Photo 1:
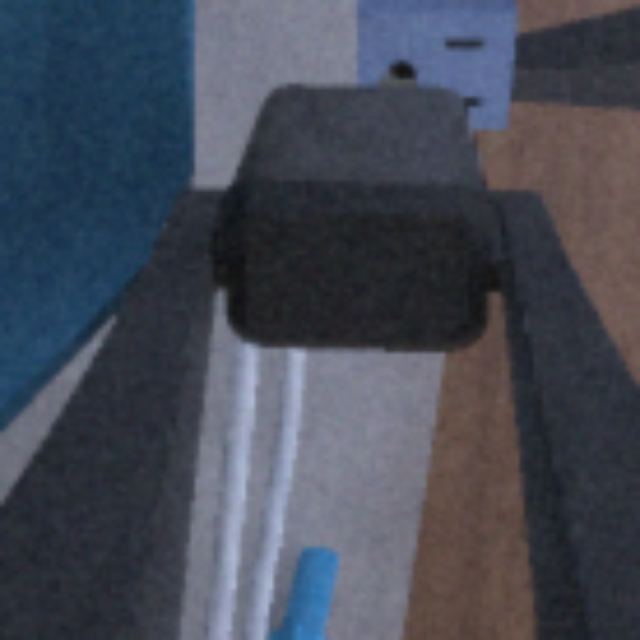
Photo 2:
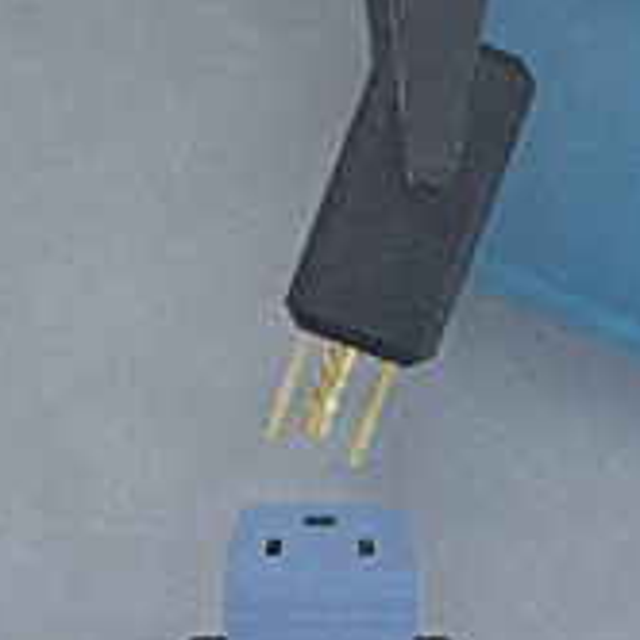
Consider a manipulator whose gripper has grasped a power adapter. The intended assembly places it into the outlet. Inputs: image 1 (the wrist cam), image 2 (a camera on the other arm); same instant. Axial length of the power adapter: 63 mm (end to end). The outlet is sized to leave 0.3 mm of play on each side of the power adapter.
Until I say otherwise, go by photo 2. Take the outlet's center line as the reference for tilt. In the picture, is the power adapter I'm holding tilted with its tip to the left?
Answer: Yes

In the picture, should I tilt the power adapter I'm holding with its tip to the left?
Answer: No

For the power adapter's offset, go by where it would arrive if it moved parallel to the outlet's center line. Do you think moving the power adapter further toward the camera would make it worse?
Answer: No

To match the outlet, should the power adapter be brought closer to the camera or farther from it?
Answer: Closer

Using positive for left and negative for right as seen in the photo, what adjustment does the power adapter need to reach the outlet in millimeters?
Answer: -1.4 mm

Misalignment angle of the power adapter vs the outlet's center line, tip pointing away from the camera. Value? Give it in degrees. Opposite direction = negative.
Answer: -1

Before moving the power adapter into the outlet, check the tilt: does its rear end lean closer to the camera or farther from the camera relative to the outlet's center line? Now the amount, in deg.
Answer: 1° farther

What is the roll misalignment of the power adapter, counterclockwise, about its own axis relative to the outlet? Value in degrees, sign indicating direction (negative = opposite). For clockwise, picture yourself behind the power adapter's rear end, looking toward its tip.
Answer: 0

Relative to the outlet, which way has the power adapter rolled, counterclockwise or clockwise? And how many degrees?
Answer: 0°

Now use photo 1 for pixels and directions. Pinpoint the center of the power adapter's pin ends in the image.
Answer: (366, 116)

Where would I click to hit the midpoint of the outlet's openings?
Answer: (434, 73)

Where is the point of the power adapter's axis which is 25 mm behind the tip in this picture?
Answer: (363, 167)

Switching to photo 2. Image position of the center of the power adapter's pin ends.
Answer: (310, 442)

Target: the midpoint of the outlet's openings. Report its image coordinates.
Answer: (320, 534)

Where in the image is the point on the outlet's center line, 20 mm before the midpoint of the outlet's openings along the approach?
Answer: (320, 399)

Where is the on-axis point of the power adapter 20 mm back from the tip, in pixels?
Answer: (356, 321)

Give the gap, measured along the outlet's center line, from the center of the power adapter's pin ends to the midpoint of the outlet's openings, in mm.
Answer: 10.7

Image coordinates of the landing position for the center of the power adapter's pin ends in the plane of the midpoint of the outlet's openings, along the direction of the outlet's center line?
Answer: (310, 508)

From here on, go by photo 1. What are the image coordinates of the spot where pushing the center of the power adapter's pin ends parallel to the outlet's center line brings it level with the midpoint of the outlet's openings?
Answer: (366, 80)

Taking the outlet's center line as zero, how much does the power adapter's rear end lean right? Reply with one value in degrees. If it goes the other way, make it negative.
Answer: 0
